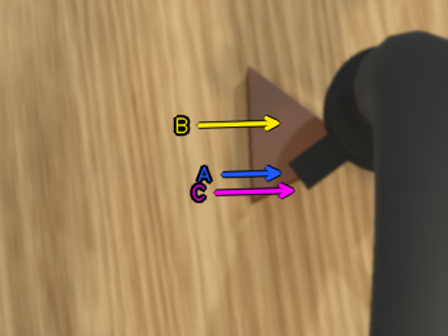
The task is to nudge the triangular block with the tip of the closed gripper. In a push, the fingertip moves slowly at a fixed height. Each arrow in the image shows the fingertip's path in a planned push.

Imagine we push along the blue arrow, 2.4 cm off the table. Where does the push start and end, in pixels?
From (223, 174) to (278, 173)

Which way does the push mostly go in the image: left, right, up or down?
right

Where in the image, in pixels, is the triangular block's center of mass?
(284, 140)

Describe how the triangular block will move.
It slides, and turns counterclockwise by about 25° (seen from above).
